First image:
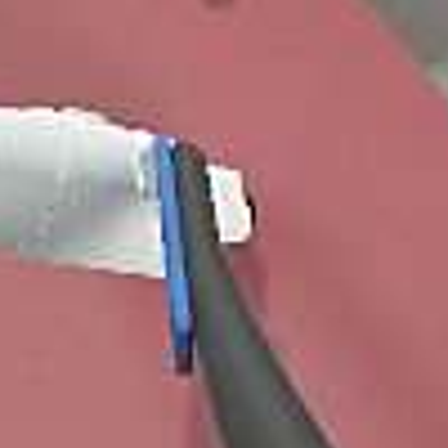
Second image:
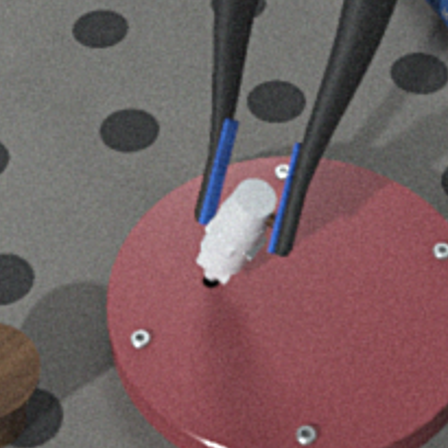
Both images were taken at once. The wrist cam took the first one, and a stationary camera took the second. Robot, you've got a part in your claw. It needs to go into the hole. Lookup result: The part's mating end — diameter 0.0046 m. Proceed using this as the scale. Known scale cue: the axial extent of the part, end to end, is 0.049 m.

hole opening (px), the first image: (235, 212)
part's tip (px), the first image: (237, 220)
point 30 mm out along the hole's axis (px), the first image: (160, 166)
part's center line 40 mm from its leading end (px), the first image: (8, 177)
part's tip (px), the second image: (212, 273)
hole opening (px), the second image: (211, 281)
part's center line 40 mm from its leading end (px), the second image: (247, 212)
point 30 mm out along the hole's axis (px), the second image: (208, 212)
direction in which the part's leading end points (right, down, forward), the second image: [-0.21, 0.56, 0.81]
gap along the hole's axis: 2.0 mm
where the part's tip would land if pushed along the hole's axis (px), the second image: (212, 277)
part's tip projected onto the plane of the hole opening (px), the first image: (241, 223)

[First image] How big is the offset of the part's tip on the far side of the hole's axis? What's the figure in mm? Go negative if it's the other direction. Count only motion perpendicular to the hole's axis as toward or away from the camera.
-1.2

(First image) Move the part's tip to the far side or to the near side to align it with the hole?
far side

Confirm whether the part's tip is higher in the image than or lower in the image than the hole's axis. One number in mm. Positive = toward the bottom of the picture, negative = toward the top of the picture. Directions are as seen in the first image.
0.7

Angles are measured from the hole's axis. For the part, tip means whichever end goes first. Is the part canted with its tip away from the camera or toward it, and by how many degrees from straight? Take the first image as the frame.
Tip toward the camera, 18°

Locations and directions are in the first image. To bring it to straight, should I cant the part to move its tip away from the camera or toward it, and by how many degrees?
Tip away from the camera, 18°

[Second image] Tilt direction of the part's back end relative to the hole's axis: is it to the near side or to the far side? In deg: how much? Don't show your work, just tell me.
near side, 15 deg

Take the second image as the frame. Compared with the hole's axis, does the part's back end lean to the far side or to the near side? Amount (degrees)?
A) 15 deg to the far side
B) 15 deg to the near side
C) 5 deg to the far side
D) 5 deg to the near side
B
